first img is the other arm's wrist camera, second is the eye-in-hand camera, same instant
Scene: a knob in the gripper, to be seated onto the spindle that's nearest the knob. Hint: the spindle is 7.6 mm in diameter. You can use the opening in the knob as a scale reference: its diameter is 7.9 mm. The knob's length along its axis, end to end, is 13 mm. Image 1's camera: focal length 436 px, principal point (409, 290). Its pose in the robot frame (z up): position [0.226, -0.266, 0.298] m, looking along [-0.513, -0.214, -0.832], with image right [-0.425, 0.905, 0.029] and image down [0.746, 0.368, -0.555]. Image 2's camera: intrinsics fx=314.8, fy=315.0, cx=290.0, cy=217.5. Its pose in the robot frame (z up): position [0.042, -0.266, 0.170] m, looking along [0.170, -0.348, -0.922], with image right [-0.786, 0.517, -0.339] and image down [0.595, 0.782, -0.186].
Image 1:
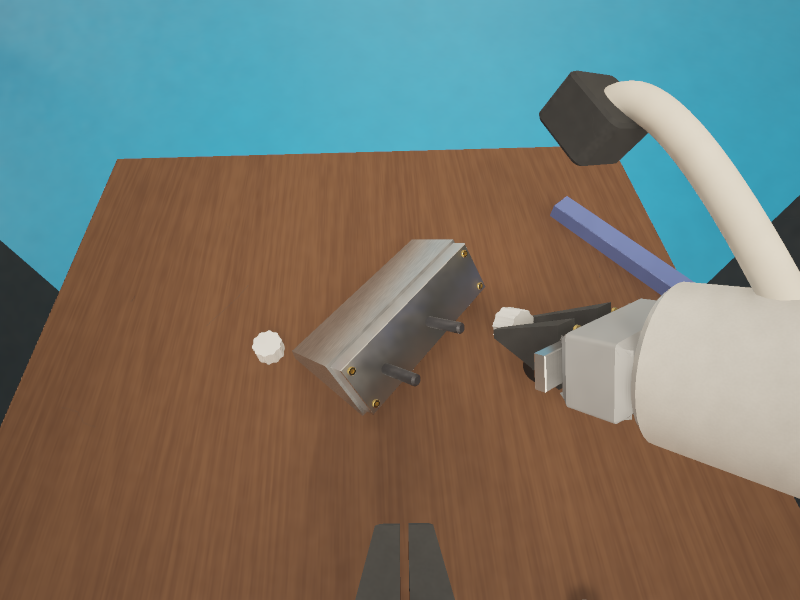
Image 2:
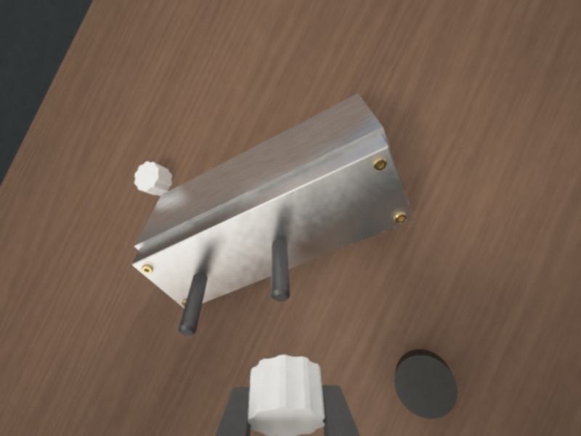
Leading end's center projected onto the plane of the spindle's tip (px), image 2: (283, 284)
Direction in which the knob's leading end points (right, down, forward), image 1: [-0.62, -0.12, 0.78]
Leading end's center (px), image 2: (286, 372)
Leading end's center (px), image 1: (504, 323)
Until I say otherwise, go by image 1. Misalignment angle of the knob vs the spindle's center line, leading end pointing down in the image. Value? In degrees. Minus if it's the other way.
-2
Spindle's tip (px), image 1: (462, 328)
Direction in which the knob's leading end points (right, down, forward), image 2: [-0.02, -0.62, 0.78]
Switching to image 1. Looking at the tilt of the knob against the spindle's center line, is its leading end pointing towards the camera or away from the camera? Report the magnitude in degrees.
0°
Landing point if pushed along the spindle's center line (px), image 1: (462, 316)
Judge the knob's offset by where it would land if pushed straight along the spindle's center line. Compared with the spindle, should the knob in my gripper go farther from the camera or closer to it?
It should go farther from the camera.
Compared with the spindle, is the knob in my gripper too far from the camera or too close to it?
It's too close to the camera.
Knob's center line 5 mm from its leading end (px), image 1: (511, 325)
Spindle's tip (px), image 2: (280, 298)
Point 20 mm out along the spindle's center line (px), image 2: (281, 344)
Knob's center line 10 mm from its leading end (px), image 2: (286, 409)
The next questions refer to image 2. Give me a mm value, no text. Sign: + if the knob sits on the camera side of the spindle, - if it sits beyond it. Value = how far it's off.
7.9
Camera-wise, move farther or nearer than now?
Farther
